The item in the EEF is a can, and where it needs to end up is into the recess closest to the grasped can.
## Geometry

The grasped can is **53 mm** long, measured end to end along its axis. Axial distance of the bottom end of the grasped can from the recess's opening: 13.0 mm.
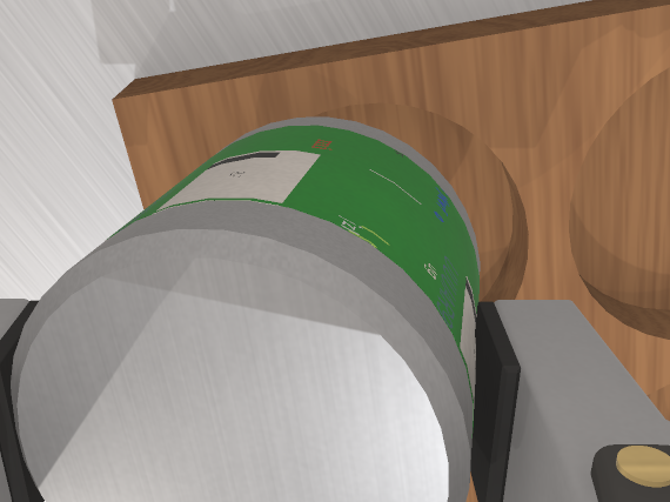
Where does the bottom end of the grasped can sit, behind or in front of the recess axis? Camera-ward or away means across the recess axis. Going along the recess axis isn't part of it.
In front
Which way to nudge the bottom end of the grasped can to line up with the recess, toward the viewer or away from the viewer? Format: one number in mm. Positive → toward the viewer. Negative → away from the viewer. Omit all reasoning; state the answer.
-4.6
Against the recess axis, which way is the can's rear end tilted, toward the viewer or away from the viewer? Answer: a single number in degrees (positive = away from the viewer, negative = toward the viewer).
-2.5
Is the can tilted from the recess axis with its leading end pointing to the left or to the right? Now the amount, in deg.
Right, 10.9 deg
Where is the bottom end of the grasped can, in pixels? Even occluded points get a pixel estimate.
(325, 267)
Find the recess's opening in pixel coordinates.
(374, 258)
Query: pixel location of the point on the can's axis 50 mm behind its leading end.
(233, 447)
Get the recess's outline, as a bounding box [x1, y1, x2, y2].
[220, 103, 527, 387]
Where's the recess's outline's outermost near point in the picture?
(366, 103)
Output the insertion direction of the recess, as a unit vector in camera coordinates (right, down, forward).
[0.00, -0.46, 0.89]
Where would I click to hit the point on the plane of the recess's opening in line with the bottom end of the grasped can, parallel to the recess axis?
(325, 237)
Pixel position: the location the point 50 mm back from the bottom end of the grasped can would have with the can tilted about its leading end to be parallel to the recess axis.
(323, 464)
